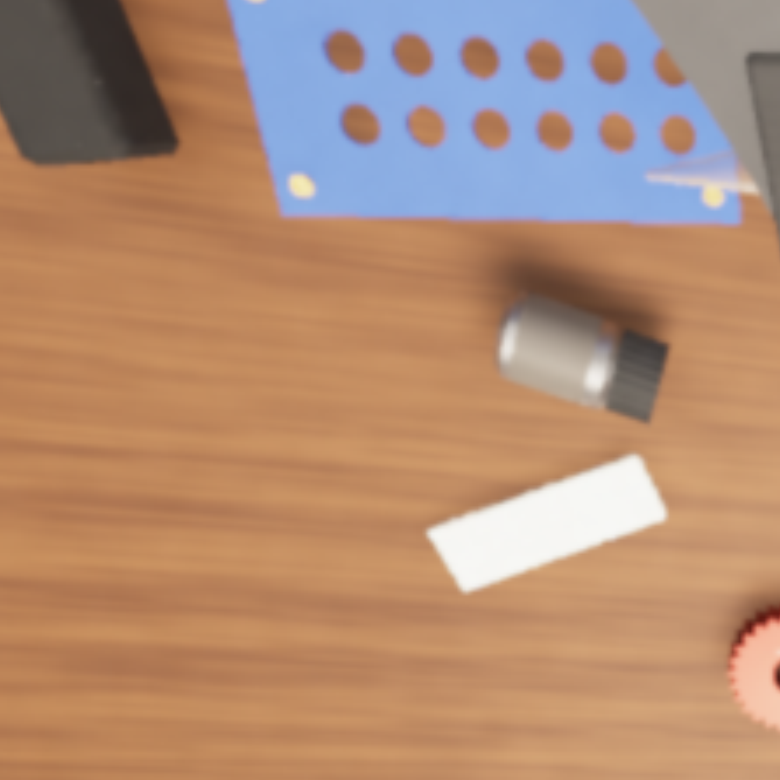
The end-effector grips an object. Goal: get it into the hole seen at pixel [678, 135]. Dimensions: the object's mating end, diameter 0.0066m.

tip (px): (649, 174)
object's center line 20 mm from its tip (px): (690, 172)
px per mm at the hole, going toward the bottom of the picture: 5.3
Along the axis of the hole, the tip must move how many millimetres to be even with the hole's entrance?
Unclear when looking along the axis: roughly 64 to 92 mm. A look from the side would help.
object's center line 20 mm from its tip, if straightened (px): (640, 179)
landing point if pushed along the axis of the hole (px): (670, 162)
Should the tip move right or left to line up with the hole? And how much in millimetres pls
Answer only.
2.3 mm right
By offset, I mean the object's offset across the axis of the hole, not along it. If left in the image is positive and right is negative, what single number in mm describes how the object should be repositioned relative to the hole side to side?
-2.3 mm
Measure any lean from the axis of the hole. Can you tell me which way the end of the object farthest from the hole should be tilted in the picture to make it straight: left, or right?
Left
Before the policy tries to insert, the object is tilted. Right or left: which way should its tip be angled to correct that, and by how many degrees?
Right, 21 degrees
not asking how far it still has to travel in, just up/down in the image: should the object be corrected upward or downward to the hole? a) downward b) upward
b
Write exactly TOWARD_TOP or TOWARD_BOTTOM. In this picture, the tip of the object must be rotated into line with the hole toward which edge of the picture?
TOWARD_TOP
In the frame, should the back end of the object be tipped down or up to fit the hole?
down
